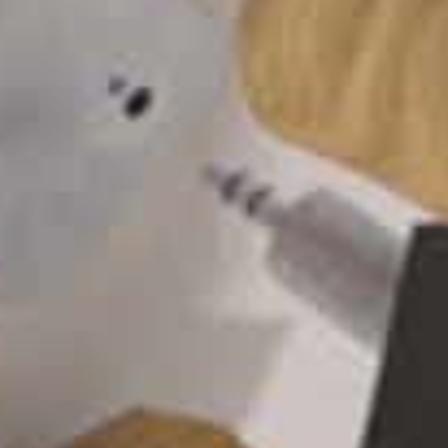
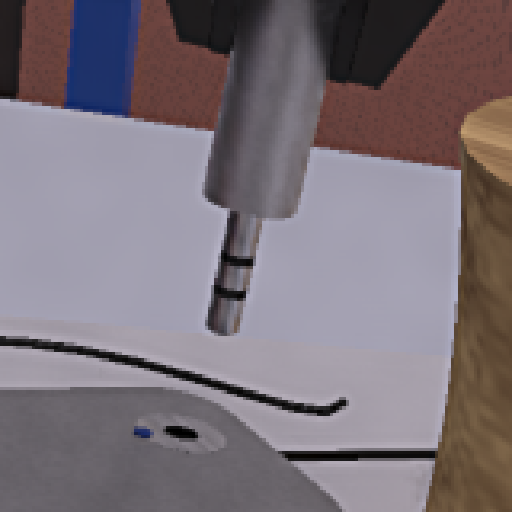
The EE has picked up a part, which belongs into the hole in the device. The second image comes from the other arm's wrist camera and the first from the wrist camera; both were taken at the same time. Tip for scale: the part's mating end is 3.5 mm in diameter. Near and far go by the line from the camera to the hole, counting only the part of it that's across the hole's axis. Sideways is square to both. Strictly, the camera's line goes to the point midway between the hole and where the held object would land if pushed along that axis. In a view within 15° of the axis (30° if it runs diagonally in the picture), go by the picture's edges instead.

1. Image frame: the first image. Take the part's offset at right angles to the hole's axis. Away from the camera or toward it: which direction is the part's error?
Away from the camera.
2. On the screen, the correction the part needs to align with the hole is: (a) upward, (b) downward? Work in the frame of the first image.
(a) upward
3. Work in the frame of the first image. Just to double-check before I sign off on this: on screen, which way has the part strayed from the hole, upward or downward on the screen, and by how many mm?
Downward, 1.3 mm
